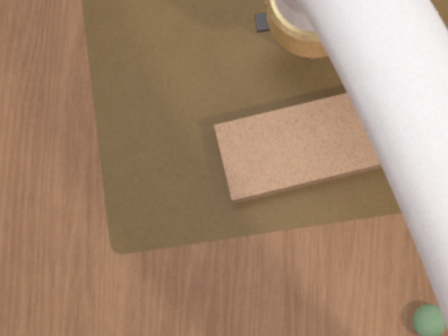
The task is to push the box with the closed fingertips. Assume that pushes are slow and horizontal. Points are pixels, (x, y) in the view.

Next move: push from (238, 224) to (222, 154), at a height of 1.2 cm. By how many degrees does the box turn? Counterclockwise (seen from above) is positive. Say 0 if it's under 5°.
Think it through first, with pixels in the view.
In the view, it goes mostly up.
The center of mass is at (300, 146).
The push's line passes left of the center of mass.
Pushing up, left of the center of mass, turns it clockwise.
Answer: -27
